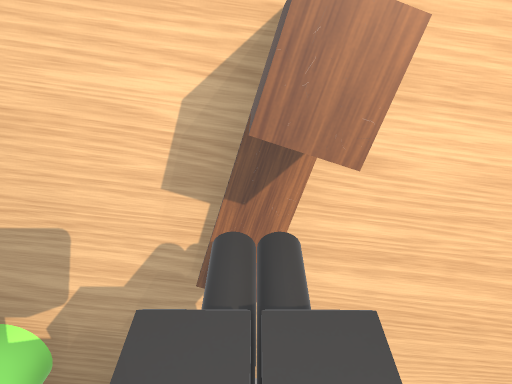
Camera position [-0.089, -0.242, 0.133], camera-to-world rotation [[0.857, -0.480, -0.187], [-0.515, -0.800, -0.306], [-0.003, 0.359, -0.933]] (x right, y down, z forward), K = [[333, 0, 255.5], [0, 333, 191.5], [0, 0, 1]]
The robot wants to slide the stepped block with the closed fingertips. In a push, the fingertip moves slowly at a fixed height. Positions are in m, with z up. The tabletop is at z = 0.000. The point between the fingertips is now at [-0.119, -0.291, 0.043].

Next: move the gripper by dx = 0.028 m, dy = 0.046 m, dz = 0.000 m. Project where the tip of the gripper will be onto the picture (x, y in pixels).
[259, 76]

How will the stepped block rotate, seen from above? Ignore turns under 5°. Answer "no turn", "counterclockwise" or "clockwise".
clockwise

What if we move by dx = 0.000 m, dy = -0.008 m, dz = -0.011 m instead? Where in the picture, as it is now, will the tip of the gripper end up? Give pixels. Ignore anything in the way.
[268, 258]

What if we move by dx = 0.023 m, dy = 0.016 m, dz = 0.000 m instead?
[298, 182]
